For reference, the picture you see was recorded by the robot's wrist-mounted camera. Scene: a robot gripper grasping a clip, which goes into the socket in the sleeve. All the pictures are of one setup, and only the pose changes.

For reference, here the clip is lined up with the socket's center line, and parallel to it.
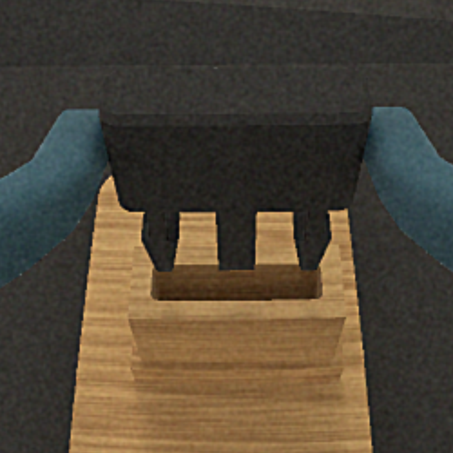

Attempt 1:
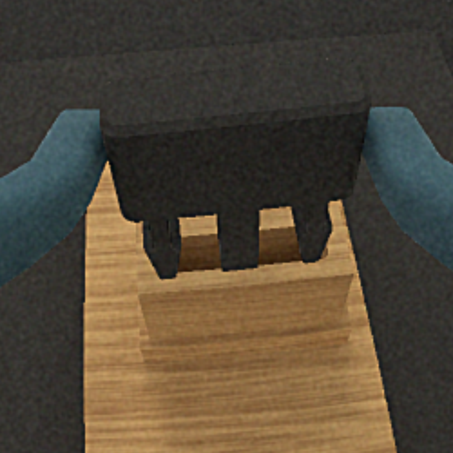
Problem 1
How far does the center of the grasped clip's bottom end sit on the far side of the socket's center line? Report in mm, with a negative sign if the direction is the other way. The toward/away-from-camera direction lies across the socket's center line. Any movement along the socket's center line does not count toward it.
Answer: -5.3
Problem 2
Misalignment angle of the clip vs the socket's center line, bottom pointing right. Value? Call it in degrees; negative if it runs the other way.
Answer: 0

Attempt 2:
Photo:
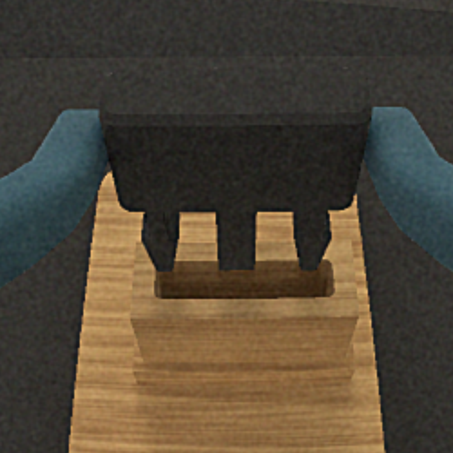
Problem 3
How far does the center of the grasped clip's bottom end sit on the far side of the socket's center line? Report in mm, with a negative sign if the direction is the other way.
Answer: 2.5
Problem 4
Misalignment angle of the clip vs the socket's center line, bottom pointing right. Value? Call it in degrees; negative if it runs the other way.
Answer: 0

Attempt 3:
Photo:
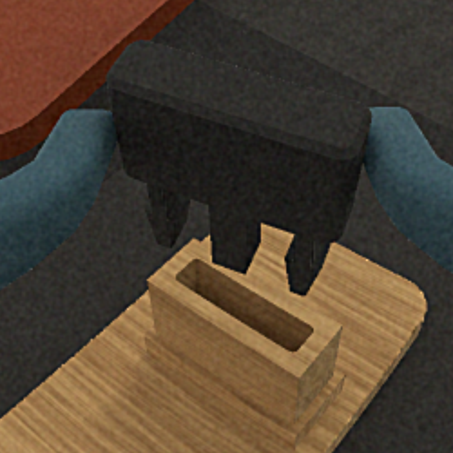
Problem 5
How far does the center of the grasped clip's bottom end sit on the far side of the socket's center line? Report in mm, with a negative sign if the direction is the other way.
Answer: -7.8
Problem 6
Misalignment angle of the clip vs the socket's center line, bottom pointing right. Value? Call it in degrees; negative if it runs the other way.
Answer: 0

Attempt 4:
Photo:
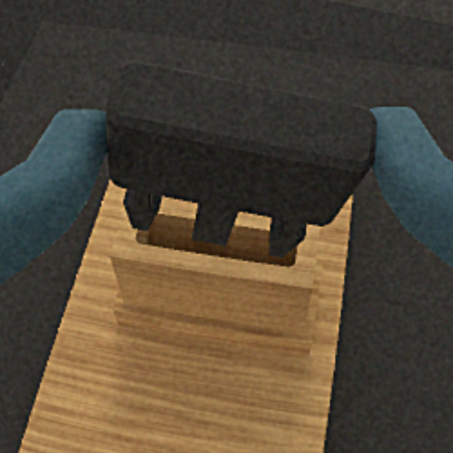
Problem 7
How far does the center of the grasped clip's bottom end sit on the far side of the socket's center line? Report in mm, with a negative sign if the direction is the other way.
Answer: -4.4
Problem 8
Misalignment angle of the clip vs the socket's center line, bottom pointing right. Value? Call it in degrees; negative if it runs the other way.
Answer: -7

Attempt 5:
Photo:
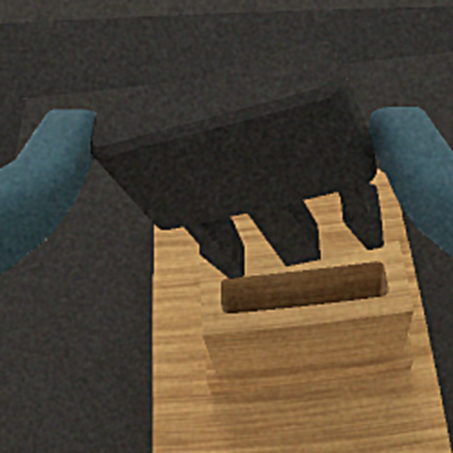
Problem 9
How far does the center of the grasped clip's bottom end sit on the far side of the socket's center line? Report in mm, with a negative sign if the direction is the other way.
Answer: 0.0
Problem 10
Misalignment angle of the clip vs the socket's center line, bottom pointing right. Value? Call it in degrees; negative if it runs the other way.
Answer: 16

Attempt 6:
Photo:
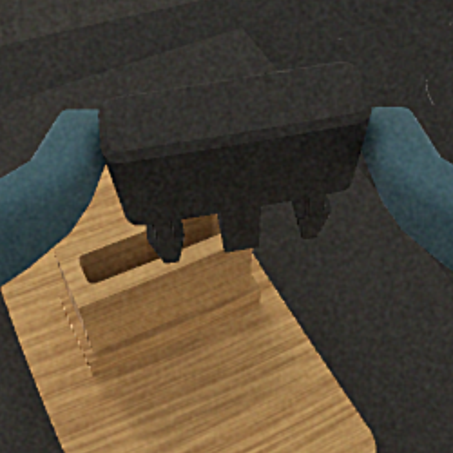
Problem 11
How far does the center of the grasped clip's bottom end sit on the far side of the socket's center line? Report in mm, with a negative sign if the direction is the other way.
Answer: -11.6
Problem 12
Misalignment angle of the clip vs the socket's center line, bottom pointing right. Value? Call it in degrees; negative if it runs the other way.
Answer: 3

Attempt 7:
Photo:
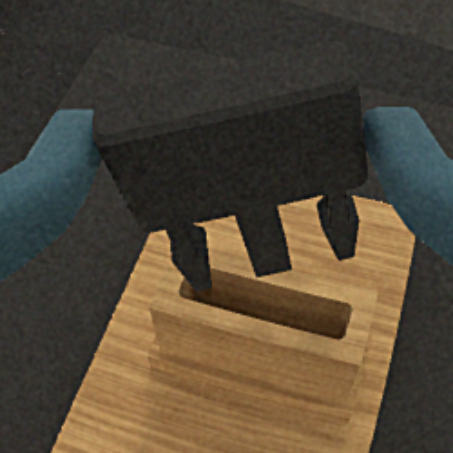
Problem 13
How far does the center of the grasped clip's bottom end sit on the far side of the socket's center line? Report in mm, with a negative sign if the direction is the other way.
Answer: 2.4
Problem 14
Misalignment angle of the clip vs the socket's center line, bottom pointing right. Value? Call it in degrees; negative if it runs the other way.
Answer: 11
